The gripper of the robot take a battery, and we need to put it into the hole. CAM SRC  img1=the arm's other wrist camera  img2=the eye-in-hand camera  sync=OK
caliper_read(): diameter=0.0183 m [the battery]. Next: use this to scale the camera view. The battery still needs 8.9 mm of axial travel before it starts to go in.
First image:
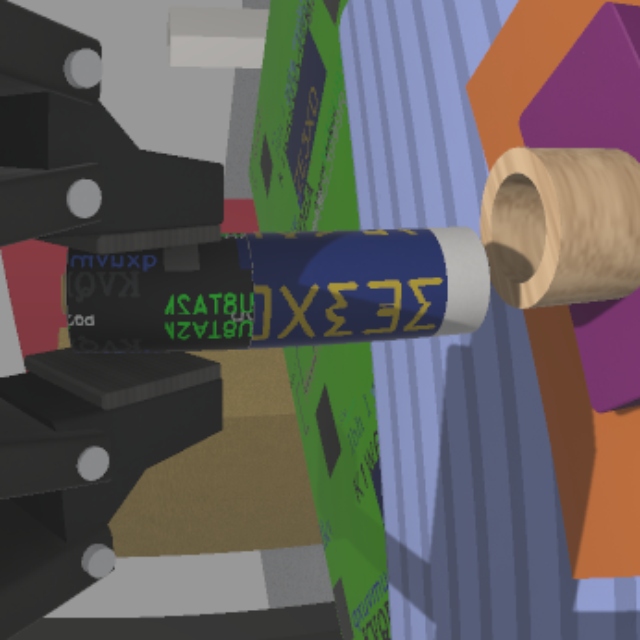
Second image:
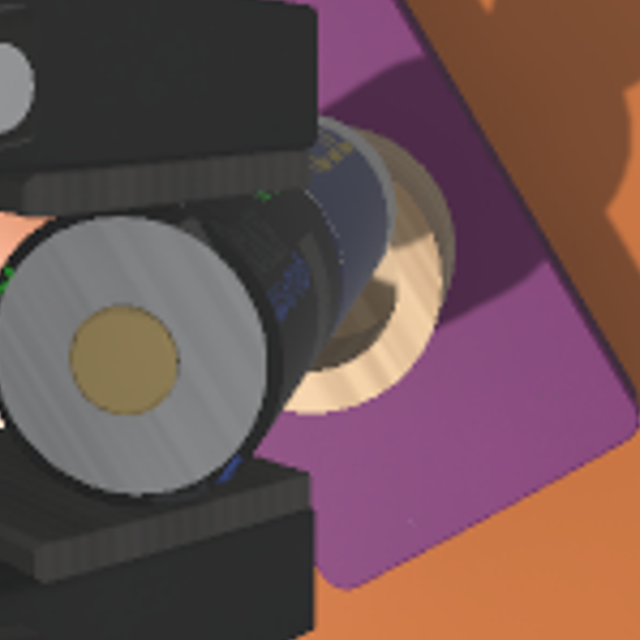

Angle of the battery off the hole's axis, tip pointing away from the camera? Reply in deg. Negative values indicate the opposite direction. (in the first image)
0

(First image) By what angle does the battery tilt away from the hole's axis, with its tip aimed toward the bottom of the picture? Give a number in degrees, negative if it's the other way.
0

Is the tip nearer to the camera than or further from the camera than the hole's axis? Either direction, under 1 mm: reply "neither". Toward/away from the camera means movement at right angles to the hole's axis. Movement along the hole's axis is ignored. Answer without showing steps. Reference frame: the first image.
Further

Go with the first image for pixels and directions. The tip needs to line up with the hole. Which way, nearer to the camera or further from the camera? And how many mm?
2.5 mm nearer
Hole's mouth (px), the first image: [516, 228]
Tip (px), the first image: [467, 279]
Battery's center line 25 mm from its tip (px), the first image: [325, 287]
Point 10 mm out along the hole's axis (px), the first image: [465, 230]
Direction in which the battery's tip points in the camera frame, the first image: [0.98, 0.00, 0.19]
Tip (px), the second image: [301, 208]
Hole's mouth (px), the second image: [305, 280]
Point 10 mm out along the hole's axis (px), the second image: [289, 299]
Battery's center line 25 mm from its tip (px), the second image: [253, 249]
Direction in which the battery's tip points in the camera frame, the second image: [0.08, 0.00, 1.00]
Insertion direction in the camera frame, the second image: [0.08, -0.01, 1.00]
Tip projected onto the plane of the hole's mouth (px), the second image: [315, 196]
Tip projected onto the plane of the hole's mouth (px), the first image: [511, 276]

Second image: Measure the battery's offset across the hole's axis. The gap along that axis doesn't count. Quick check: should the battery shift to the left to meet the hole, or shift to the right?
It should shift to the left.

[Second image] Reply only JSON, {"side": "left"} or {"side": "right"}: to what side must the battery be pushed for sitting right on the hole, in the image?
{"side": "left"}
